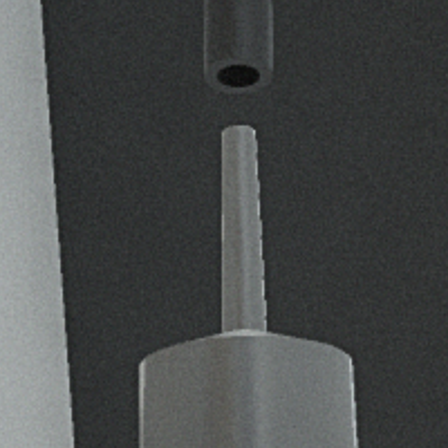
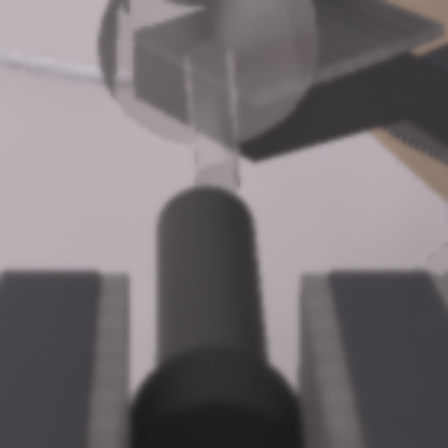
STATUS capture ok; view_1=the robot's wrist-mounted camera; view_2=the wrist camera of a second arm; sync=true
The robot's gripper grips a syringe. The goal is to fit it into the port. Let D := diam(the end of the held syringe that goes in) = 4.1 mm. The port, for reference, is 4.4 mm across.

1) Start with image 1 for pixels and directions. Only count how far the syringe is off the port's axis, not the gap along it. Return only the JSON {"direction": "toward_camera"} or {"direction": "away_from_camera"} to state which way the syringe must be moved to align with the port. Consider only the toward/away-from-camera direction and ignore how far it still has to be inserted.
{"direction": "away_from_camera"}
